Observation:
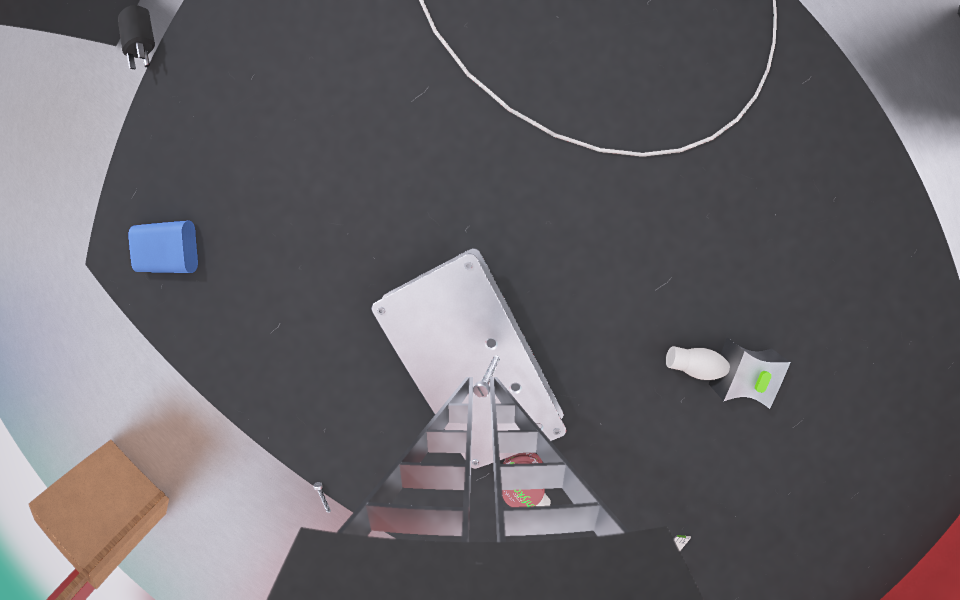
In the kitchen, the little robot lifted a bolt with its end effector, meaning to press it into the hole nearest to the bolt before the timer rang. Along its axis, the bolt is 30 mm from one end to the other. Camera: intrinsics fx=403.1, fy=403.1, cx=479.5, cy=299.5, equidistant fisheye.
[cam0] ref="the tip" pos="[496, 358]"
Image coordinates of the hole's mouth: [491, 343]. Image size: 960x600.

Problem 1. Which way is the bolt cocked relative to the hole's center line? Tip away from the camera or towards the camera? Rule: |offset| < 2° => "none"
towards
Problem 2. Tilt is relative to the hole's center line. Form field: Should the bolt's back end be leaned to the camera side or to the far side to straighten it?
The back end should be leaned 9° to the camera side.
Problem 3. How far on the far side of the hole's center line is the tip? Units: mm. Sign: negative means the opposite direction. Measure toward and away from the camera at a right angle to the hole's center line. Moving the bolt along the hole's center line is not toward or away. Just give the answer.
2.5
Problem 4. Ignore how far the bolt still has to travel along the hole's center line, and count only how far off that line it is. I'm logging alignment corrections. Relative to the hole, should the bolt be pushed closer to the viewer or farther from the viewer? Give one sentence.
It should be pushed closer to the viewer.
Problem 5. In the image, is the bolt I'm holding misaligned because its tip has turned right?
Yes
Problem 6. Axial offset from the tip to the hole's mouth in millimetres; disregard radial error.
12.6 mm
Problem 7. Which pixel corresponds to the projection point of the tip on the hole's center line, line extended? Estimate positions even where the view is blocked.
[489, 352]
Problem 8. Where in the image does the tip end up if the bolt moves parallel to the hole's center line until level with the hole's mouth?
[497, 349]
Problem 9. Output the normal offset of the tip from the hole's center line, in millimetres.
4.6
